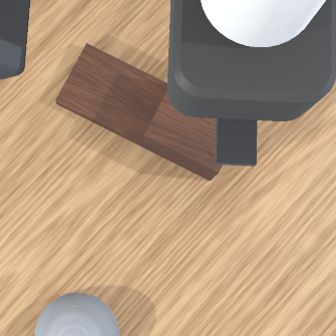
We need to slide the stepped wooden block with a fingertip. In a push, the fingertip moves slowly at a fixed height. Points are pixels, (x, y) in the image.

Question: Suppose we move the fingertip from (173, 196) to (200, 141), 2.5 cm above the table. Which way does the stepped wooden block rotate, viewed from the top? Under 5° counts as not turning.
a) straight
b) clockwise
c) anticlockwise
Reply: c
